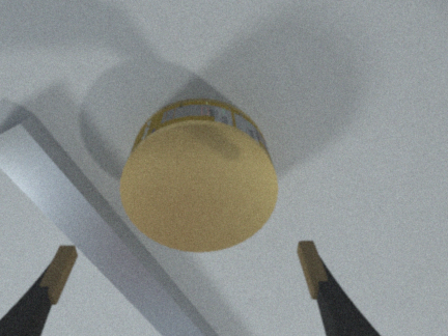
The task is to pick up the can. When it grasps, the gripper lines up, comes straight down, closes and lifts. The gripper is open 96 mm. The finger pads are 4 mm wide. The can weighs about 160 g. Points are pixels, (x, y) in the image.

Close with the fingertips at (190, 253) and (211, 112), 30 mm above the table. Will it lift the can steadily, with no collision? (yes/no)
yes
